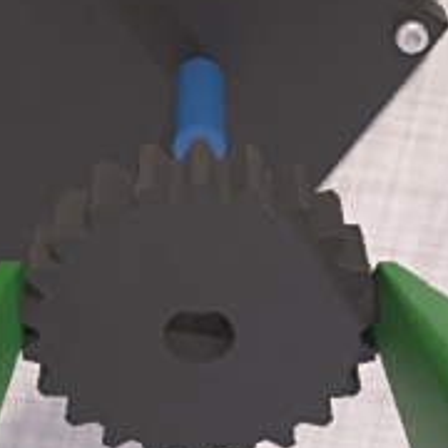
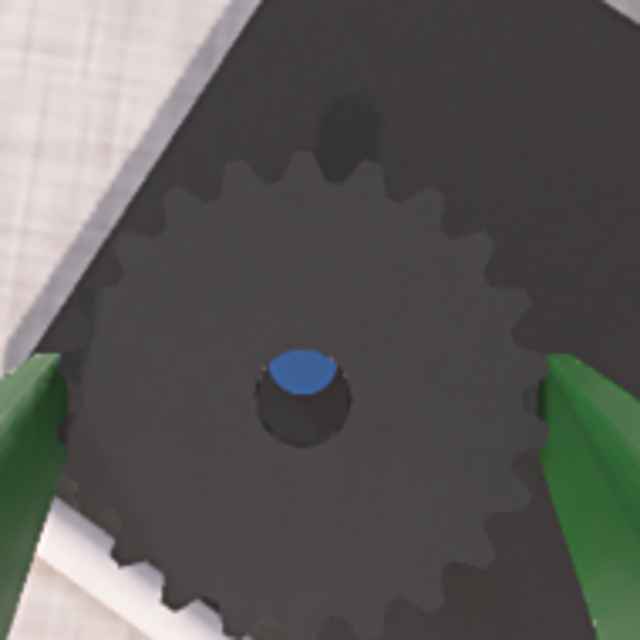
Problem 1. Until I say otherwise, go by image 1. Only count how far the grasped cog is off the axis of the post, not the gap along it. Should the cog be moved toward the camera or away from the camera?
away from the camera

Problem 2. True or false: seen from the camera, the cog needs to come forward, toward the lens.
False

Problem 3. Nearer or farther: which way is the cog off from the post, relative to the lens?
Nearer
